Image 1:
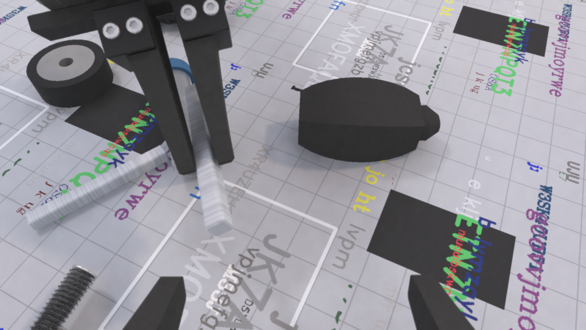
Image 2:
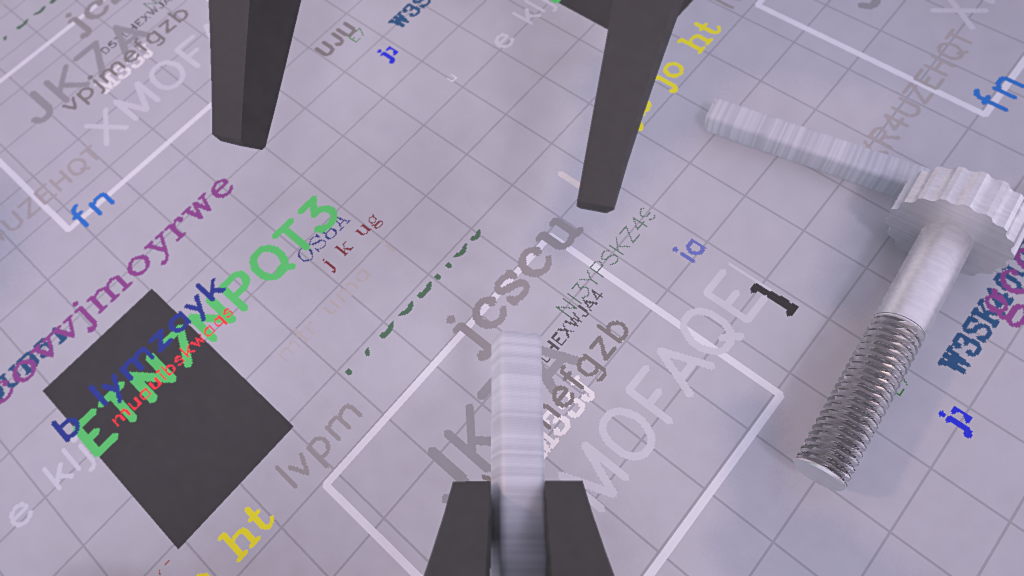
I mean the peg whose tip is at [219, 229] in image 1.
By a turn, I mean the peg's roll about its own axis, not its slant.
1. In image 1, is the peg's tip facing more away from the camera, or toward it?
Toward
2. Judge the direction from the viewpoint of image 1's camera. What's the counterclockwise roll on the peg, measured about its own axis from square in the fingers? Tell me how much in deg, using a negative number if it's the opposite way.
17
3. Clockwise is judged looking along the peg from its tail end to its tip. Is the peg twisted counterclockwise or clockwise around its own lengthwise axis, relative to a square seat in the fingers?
Clockwise
